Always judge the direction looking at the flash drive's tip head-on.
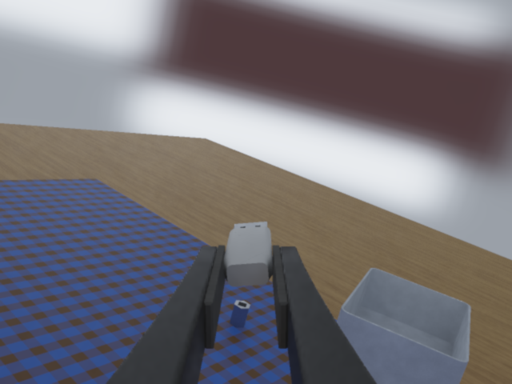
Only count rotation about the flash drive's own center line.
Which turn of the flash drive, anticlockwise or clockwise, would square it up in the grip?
Anticlockwise

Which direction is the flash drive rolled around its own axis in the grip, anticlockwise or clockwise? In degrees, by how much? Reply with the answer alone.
Clockwise, 5 degrees
